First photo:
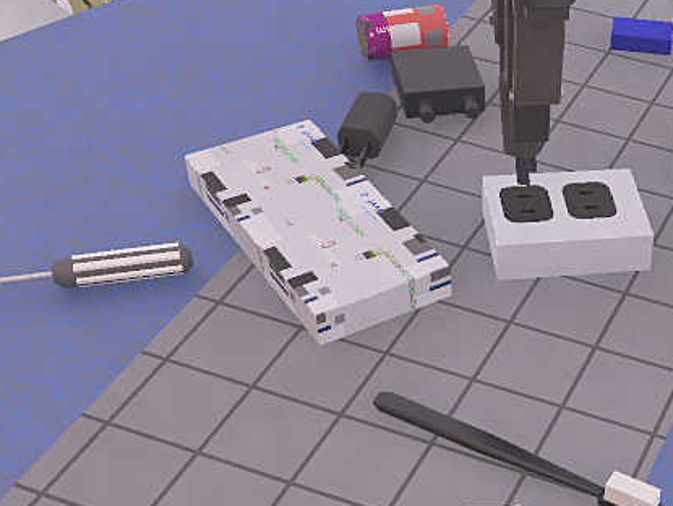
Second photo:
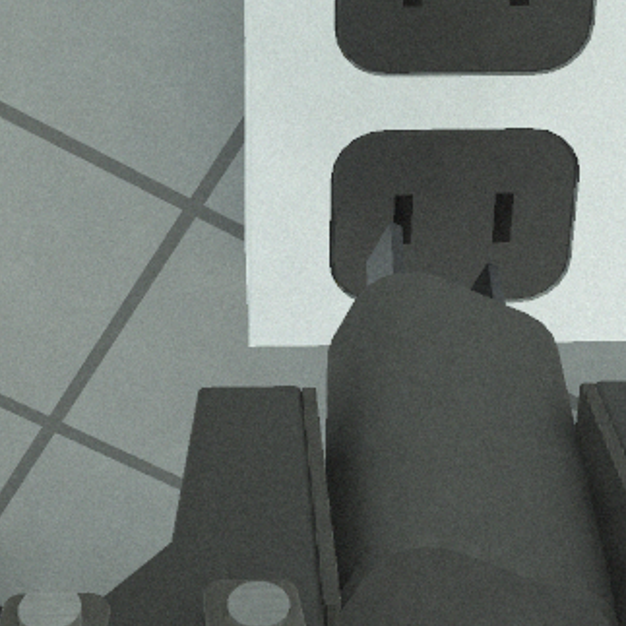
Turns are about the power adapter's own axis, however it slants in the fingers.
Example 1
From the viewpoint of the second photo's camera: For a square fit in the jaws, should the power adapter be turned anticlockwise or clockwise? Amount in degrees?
Anticlockwise, 24°
